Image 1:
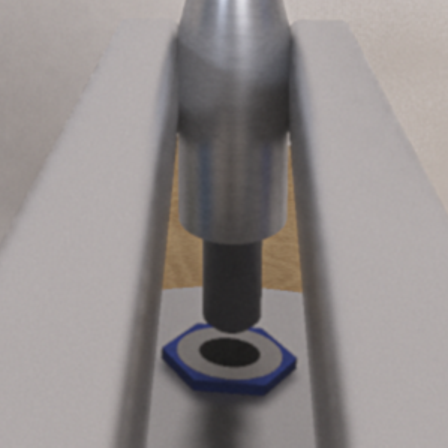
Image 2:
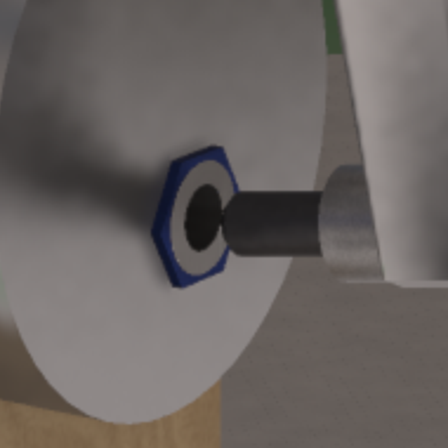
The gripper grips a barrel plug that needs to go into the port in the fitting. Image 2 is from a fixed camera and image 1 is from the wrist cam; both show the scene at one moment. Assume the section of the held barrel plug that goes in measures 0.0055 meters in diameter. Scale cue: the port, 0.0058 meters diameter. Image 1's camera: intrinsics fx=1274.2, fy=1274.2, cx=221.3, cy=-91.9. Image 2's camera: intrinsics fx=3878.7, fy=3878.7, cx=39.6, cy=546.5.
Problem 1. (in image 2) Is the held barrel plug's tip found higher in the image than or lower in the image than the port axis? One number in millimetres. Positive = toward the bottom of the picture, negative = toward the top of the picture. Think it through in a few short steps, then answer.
Leading end at (232, 224), port at (202, 217)
Gap along the axis ≈ 3.0 mm
Pushed straight in, it lands at (203, 219)
Its miss has a component of 1.4 px toward the bottom of the picture
Scale that way ≈ 11.78 px/mm
Offset = 1.4 / 11.78 = 0.1 mm
Answer: 0.1
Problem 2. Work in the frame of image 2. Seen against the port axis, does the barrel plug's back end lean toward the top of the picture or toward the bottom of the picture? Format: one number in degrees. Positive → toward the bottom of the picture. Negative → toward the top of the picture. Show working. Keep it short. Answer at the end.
Leading end at (232, 224)
10 mm back along its center line: (336, 223)
If it were straight, that would be at (332, 241)
The difference has a component of 18.1 px toward the top of the picture
At about 12.04 px/mm, that's 18.1 / 12.04 = 1.5 mm
Its back end leans asin(1.5 / 10) = 9° that way, so its leading end points toward the bottom of the picture
Answer: -9
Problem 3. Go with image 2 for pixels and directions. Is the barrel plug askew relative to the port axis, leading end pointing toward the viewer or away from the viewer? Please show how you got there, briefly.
If it were straight, the barrel plug would be seen about 58° from end-on
It's seen about 60° from end-on
Its back end leans 60 - 58 = 2° away from the viewer, so its leading end points toward the viewer
Answer: Toward
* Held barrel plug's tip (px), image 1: (231, 321)
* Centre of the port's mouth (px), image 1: (229, 352)
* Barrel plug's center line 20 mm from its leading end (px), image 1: (233, 125)
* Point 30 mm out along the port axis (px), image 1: (256, 40)
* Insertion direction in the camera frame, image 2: [-0.81, -0.19, 0.56]
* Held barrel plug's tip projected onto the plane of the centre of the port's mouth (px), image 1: (229, 351)
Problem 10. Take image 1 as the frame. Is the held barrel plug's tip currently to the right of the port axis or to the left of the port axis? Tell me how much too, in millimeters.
0.0 mm
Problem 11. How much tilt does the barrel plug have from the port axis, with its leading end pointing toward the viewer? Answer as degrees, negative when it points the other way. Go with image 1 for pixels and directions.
-8
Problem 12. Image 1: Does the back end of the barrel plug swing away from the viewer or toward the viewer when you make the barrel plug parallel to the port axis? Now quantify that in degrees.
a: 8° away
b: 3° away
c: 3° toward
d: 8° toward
a
